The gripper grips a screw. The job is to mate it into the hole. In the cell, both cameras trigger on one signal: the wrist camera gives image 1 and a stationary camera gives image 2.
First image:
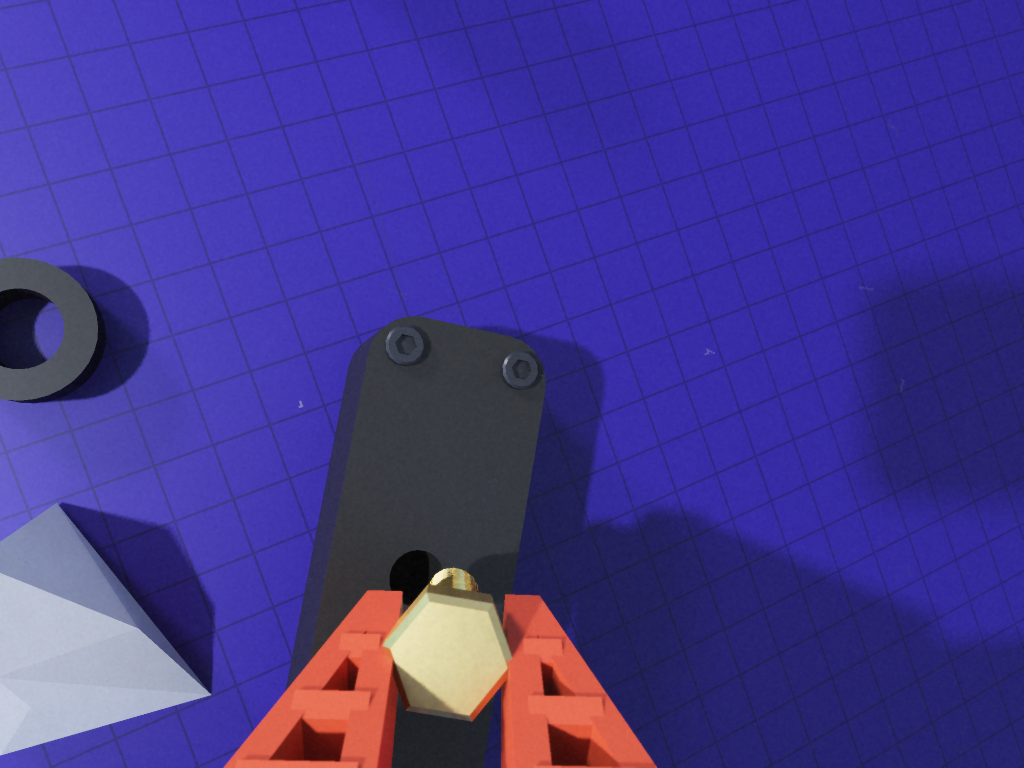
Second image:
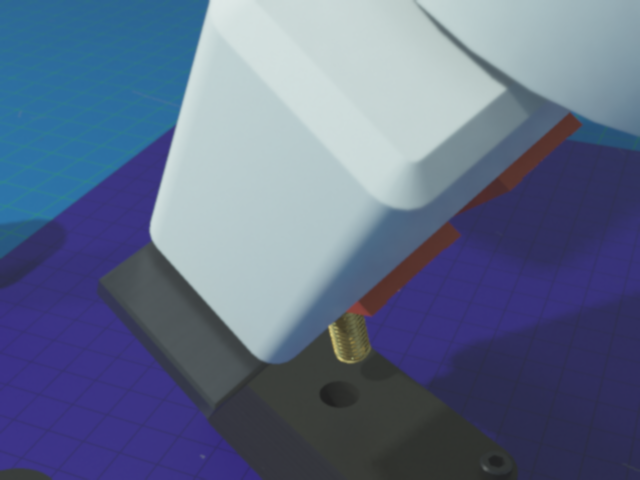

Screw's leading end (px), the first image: (452, 593)
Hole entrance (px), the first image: (416, 578)
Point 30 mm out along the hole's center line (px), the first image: (463, 611)
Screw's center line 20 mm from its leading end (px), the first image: (451, 618)
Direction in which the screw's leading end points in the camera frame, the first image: [-0.06, 0.07, 1.00]
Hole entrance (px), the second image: (339, 394)
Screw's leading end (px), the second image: (353, 350)
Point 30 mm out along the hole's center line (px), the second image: (340, 282)
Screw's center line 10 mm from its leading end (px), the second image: (346, 319)
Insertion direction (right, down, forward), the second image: [0.00, 0.85, 0.52]
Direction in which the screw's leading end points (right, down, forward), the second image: [0.17, 0.73, 0.66]
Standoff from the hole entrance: 10.9 mm
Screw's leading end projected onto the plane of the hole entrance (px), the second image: (352, 388)
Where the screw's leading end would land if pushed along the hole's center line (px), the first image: (436, 582)
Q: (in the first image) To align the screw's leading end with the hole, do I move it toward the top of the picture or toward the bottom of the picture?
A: Up
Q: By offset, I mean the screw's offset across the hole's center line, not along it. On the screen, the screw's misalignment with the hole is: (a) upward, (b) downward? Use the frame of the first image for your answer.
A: (b) downward
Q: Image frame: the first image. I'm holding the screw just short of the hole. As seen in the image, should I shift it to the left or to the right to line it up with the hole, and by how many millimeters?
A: To the left, 3.3 mm
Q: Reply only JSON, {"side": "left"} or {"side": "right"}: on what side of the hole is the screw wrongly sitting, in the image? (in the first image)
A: {"side": "right"}
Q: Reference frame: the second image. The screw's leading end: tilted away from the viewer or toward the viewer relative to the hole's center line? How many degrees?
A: 11° away
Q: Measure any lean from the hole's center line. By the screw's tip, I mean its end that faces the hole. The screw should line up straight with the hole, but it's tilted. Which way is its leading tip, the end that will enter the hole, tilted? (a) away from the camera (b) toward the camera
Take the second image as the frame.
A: a
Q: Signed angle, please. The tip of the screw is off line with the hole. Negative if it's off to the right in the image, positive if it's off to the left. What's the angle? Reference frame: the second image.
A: -9°
